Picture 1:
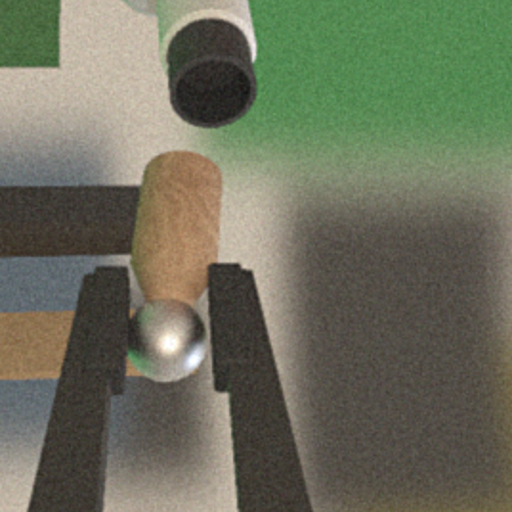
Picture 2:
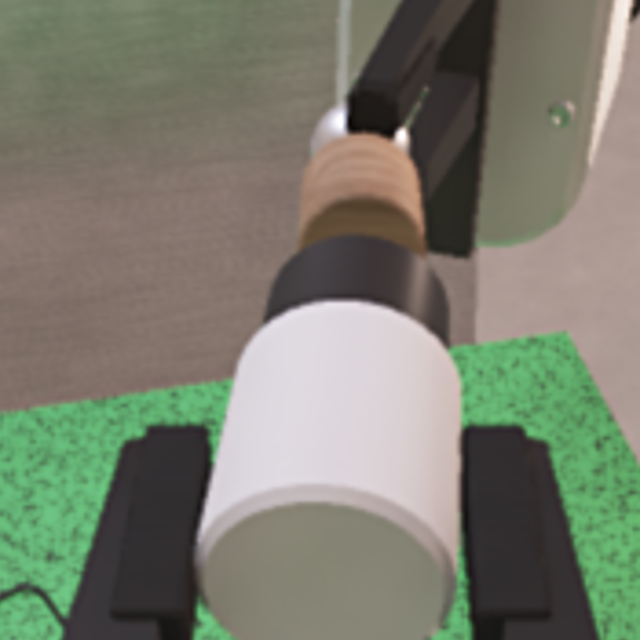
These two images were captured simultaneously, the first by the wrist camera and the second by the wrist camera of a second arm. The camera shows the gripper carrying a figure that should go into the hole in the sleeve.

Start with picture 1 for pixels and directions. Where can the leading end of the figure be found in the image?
(183, 177)
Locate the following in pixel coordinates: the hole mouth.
(213, 93)
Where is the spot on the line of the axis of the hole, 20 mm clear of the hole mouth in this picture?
(221, 152)
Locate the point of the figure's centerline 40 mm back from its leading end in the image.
(165, 344)
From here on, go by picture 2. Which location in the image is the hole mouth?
(358, 313)
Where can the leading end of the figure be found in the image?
(361, 255)
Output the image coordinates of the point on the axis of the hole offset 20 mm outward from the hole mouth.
(370, 222)
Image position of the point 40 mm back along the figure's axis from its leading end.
(359, 149)
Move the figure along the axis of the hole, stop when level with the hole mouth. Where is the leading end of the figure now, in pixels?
(345, 373)
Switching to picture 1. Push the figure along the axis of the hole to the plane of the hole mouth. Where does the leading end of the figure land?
(176, 99)
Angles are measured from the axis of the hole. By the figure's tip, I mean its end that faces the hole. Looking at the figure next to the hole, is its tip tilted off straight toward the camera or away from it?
Its tip is tilted off toward the camera.
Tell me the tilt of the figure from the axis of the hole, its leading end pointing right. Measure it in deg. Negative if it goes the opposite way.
8.3
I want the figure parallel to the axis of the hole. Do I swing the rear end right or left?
Right
